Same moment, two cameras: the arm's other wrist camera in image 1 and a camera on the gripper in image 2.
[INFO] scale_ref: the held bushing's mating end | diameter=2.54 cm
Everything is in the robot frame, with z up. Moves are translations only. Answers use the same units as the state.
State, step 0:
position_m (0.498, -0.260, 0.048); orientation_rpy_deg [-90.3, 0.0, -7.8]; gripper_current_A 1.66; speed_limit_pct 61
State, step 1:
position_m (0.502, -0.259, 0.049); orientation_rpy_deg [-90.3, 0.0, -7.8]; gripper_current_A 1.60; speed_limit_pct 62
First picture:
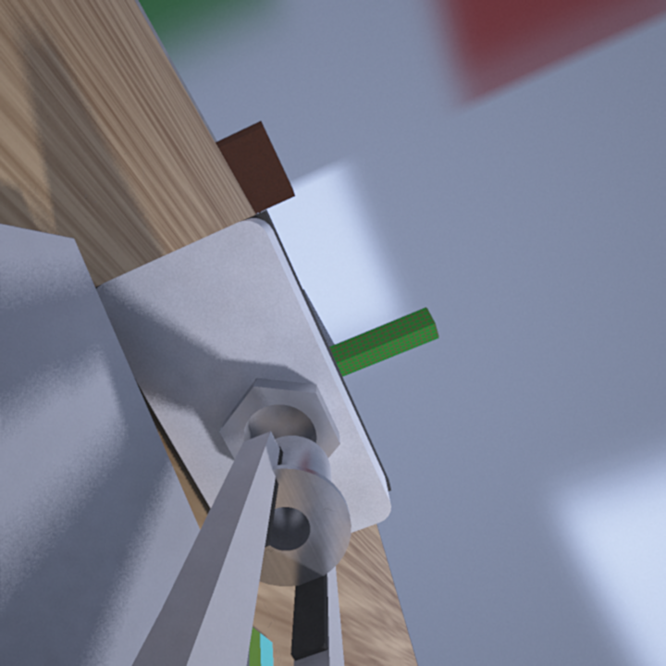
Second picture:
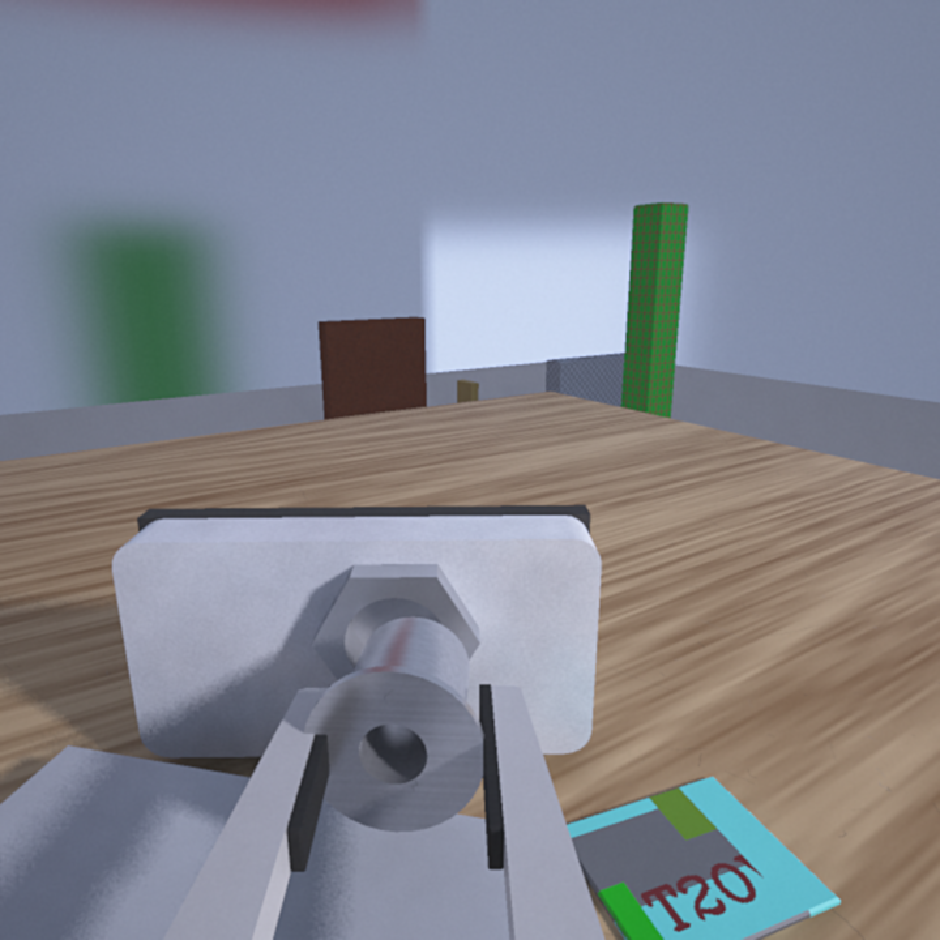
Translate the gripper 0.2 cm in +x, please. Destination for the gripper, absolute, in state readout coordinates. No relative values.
(0.504, -0.259, 0.049)

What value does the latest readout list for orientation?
[-90.3, 0.0, -7.8]
